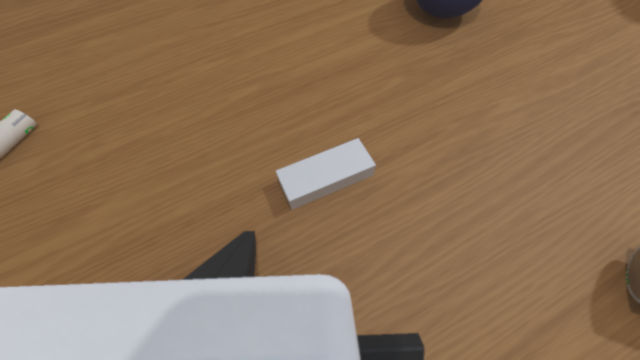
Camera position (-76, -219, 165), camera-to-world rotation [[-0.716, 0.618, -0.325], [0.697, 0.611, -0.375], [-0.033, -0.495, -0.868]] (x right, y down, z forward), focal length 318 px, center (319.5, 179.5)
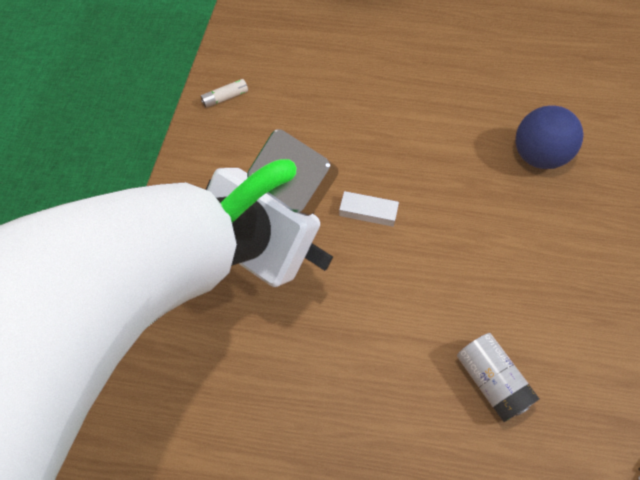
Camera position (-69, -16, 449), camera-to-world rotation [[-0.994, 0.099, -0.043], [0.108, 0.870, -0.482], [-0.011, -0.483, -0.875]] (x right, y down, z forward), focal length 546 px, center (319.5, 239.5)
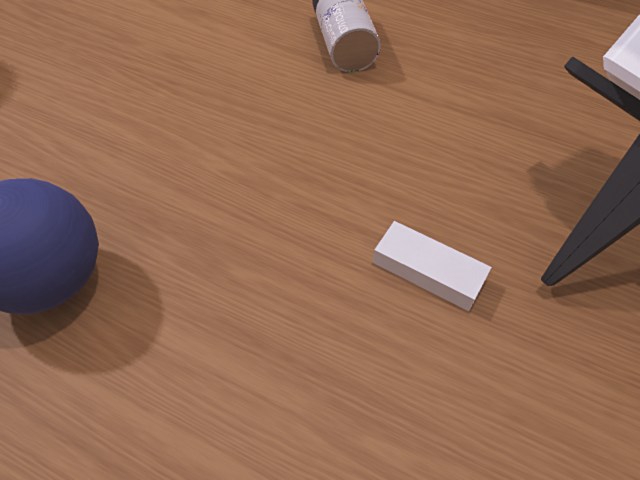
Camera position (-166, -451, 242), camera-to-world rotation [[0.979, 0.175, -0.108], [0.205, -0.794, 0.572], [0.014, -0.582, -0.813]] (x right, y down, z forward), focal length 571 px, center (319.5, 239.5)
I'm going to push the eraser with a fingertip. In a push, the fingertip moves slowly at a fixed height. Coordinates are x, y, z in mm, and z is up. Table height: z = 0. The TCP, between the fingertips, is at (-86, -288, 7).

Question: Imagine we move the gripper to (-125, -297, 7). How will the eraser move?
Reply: It slides, and turns clockwise by about 10° (seen from above).

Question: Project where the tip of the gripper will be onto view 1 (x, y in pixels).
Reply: (295, 179)

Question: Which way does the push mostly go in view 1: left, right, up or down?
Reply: up

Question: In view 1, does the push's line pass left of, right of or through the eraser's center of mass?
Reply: Left of it
